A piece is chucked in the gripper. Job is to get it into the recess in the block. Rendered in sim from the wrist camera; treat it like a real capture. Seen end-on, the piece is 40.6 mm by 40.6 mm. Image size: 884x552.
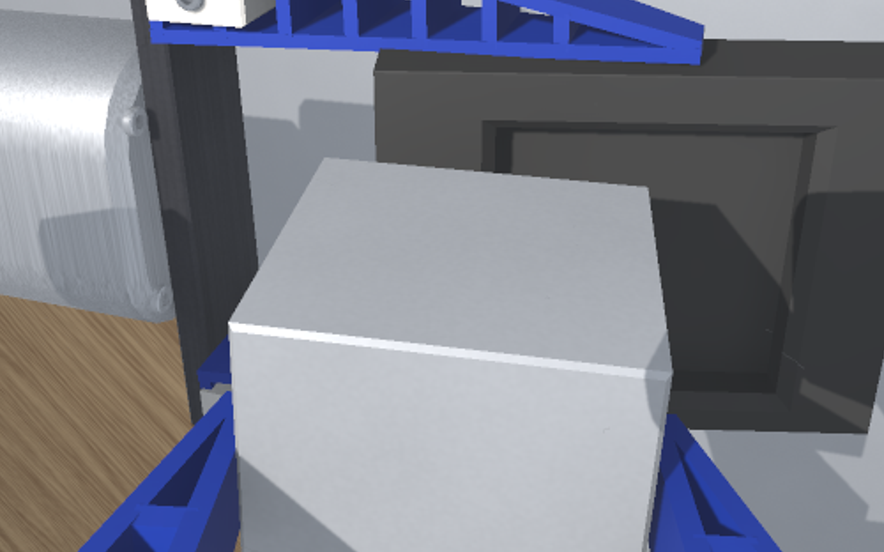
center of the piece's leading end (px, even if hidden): (476, 307)
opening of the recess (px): (645, 274)
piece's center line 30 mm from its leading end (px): (445, 473)
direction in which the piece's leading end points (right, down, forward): [0.13, -0.35, 0.93]
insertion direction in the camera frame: [0.03, -0.36, 0.93]
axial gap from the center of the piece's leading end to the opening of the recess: 17.2 mm
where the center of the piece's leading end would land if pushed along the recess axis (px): (476, 239)
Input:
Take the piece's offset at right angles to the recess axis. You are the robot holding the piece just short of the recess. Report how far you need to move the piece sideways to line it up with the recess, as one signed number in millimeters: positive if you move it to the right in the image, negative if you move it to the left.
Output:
+24.3 mm
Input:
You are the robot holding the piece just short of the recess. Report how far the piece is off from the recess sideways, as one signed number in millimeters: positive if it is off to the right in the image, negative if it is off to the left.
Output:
-24.3 mm
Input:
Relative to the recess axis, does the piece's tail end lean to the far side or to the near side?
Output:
near side
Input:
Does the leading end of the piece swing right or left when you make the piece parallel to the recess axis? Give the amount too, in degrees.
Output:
left, 5.5°
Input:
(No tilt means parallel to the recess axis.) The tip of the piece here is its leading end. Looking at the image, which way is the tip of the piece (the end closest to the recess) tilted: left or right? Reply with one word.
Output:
right
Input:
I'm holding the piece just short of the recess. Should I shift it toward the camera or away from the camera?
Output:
I should shift it away from the camera.
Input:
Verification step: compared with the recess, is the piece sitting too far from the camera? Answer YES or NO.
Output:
NO
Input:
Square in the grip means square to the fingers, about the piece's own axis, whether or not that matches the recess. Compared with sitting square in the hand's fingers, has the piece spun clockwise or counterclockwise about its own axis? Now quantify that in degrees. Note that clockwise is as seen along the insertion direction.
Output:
0.0°
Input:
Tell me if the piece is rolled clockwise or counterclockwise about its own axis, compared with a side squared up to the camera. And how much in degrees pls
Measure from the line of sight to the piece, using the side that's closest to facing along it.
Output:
counterclockwise, 6.0°
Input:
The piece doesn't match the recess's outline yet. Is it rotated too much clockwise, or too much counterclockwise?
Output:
It's rotated too much clockwise.
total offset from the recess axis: 26.2 mm
